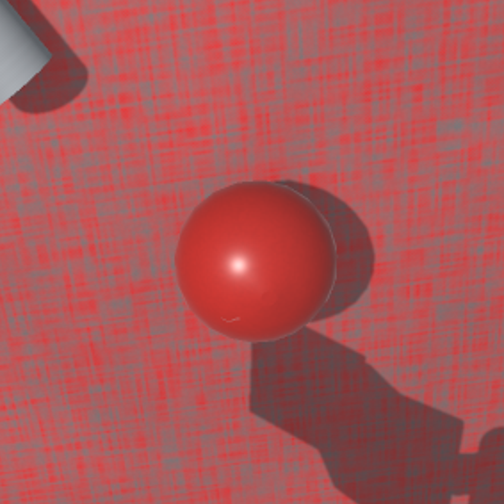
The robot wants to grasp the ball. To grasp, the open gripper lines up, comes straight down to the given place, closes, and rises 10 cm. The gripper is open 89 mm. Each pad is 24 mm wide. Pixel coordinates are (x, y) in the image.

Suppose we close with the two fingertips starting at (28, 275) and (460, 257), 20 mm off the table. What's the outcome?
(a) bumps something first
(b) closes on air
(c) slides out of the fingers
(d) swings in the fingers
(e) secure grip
e
